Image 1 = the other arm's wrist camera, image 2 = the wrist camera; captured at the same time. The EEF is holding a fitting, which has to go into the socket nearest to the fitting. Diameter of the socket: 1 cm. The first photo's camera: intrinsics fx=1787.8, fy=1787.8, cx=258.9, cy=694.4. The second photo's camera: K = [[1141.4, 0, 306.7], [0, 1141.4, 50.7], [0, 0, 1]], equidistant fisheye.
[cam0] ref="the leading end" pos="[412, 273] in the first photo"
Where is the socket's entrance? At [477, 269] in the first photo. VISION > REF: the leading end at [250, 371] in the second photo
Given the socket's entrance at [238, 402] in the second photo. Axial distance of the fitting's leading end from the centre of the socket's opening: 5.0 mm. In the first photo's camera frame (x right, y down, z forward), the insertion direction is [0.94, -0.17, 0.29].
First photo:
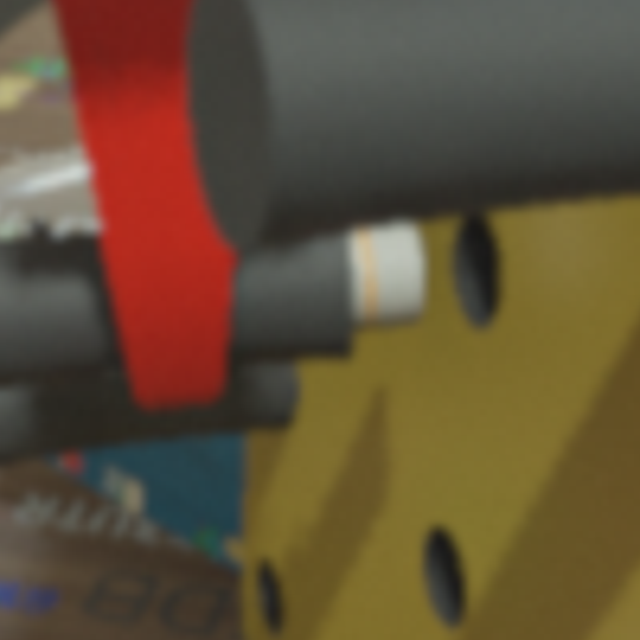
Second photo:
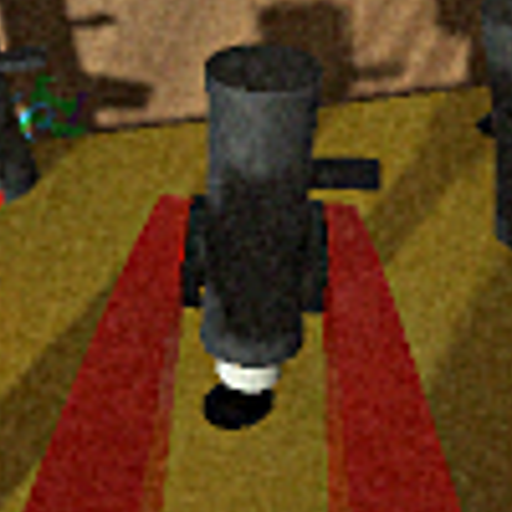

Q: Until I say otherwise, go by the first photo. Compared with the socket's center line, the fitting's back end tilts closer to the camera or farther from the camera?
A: farther
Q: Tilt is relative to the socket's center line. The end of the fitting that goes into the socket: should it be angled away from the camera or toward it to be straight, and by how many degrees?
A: Away from the camera, 11.8°
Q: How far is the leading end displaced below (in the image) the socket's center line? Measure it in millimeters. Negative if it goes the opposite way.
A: 0
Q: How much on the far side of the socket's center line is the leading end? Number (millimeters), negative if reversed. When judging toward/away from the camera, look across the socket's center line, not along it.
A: 3
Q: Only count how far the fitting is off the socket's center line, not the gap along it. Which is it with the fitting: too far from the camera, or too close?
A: Too far from the camera, 3 mm.
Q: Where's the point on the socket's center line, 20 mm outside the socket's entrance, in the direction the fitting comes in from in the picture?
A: [263, 293]
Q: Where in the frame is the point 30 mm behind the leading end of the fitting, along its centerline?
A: [74, 306]
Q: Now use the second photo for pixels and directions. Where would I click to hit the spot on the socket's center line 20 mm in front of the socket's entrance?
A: [212, 295]
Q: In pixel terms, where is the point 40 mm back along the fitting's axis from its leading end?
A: [262, 114]
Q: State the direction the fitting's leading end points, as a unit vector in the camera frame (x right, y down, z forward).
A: [-0.06, 0.91, 0.40]
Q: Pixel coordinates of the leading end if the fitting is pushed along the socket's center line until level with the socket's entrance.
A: [256, 396]
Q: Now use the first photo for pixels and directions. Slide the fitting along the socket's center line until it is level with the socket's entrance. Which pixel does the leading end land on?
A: [463, 268]
